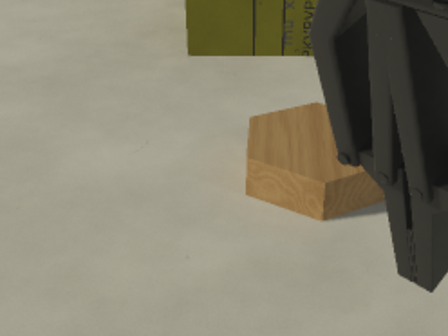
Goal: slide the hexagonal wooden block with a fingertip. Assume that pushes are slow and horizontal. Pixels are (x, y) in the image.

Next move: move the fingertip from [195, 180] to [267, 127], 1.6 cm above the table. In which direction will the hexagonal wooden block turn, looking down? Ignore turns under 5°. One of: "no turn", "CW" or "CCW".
CW
